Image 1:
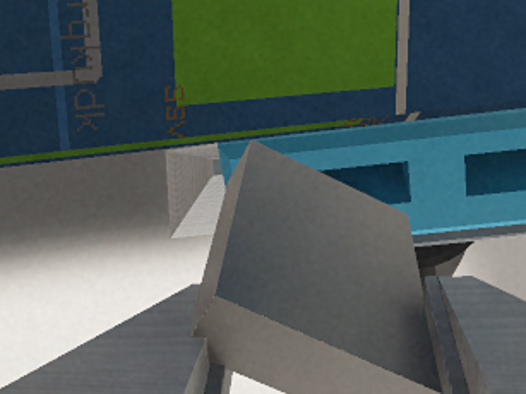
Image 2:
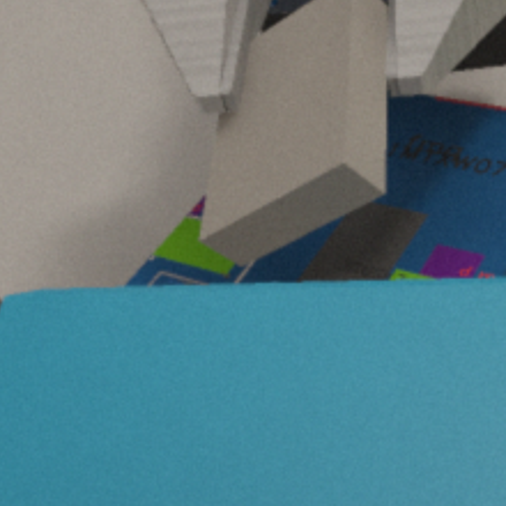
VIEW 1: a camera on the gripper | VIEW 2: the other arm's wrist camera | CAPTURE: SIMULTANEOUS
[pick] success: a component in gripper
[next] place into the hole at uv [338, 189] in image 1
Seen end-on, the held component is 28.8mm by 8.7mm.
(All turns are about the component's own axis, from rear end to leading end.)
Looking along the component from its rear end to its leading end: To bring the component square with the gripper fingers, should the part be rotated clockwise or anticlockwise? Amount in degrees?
Anticlockwise, 30°
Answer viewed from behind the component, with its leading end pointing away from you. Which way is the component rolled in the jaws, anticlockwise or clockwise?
Clockwise
